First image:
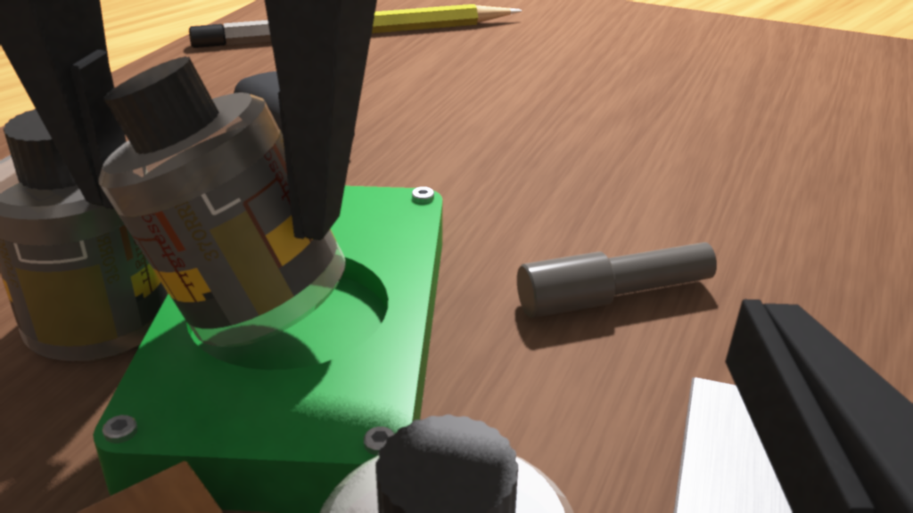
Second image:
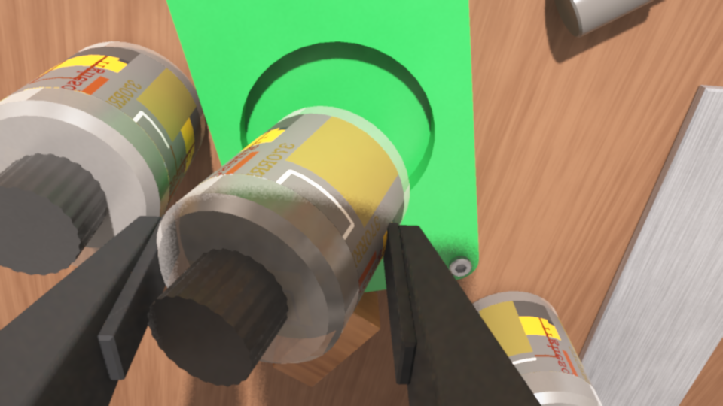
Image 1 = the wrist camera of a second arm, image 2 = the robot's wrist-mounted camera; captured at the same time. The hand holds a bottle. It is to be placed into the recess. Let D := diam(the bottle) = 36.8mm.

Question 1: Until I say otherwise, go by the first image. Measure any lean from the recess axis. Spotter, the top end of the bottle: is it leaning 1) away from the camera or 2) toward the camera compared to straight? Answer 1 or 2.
1

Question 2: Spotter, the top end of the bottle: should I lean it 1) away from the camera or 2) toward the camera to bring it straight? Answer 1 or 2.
2

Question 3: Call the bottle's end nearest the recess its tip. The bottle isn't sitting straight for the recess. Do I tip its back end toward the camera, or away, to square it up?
Toward

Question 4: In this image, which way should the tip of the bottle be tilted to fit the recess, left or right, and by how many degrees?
Left, 20 degrees

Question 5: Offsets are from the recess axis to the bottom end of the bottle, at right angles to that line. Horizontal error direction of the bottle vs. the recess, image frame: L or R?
L

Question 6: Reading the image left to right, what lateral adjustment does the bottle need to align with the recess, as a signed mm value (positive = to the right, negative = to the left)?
+3.2 mm

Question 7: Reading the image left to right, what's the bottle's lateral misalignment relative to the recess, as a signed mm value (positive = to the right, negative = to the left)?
-3.2 mm

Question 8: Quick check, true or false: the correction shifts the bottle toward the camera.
False

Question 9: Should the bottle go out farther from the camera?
Yes
